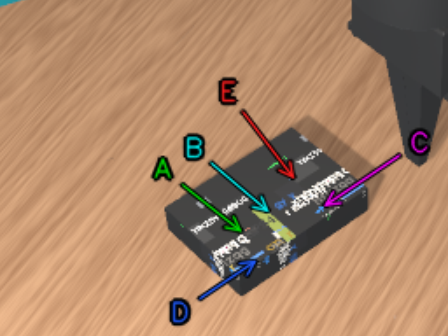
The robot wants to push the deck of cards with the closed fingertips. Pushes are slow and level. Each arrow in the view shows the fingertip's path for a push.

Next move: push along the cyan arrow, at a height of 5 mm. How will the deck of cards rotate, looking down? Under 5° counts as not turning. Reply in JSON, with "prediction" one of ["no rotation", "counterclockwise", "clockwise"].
{"prediction": "no rotation"}
